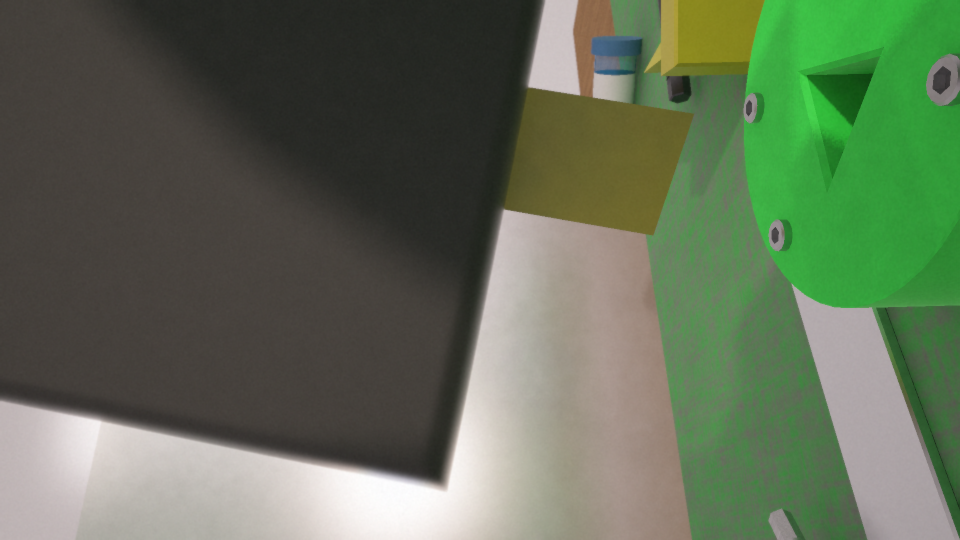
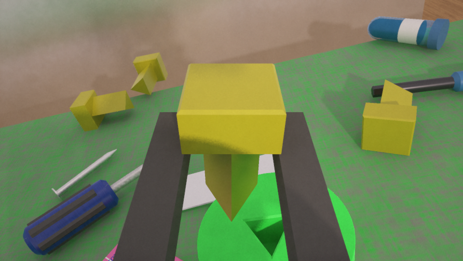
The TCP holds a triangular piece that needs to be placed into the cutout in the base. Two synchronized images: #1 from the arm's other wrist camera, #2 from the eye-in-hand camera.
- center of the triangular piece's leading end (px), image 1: (669, 158)
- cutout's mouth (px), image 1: (832, 105)
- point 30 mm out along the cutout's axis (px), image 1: (665, 109)
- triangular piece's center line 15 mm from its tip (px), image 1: (581, 144)
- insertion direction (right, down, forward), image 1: [1.00, -0.03, 0.01]
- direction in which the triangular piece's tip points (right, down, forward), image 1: [0.98, 0.18, -0.07]
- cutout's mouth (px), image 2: (268, 229)
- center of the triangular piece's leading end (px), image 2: (231, 195)
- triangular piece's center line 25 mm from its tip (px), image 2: (231, 151)
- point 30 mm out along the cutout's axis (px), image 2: (258, 188)
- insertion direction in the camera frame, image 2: [0.22, 0.77, 0.60]
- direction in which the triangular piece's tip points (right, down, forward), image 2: [0.00, 0.79, 0.62]
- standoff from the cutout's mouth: 31.6 mm
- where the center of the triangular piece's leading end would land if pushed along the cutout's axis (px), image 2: (245, 237)
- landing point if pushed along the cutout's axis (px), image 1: (856, 154)

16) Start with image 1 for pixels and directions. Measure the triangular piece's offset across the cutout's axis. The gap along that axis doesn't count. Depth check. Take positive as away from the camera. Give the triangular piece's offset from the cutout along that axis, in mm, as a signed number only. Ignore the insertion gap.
-8.6

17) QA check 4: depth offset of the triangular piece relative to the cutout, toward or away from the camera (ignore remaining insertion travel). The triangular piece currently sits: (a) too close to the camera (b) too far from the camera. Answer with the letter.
a

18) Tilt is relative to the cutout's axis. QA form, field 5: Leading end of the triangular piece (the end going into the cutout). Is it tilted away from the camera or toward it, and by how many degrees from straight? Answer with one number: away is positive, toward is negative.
-7°

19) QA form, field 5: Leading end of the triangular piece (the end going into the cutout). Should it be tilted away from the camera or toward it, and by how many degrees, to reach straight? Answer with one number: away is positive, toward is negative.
7°

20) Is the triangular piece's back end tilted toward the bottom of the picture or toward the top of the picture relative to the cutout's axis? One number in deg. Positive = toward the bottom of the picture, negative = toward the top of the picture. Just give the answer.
-11
